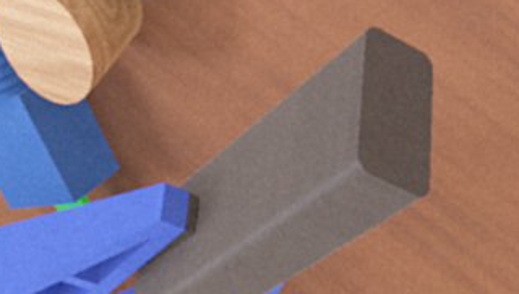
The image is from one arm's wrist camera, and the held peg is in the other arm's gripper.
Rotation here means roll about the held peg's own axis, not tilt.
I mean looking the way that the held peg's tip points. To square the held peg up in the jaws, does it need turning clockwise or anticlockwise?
clockwise
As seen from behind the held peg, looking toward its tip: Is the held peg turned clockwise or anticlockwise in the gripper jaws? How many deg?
anticlockwise, 4°
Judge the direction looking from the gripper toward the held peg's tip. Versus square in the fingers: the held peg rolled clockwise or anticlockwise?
anticlockwise
